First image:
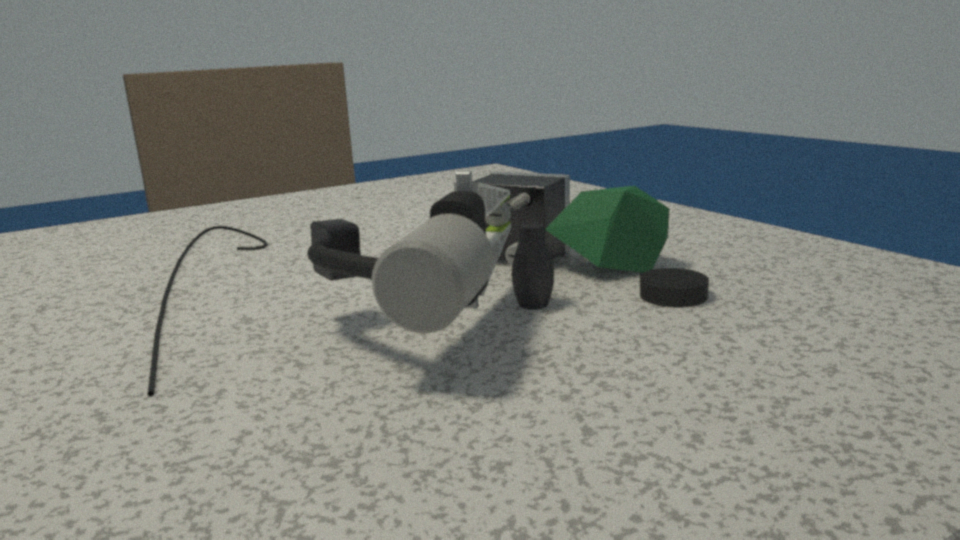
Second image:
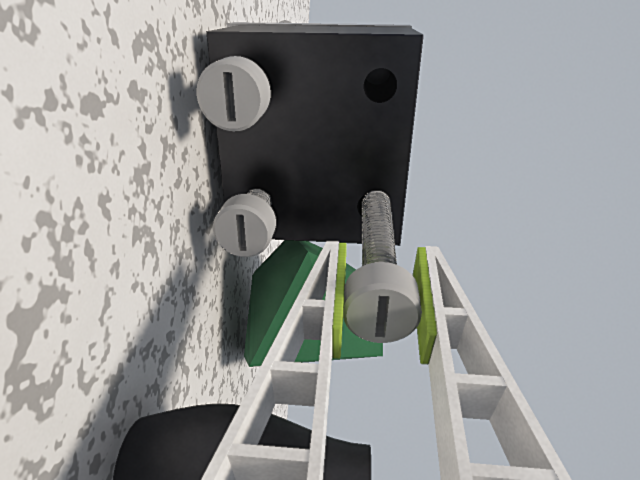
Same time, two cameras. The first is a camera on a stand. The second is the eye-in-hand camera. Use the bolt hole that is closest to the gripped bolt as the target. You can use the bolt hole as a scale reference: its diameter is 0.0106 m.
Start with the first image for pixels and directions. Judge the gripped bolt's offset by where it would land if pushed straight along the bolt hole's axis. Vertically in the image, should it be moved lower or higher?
Lower

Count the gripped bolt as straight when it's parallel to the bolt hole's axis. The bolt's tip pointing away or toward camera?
away

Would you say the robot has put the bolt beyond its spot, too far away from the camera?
Yes

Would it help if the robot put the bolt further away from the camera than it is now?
No

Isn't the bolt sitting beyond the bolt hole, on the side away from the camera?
Yes
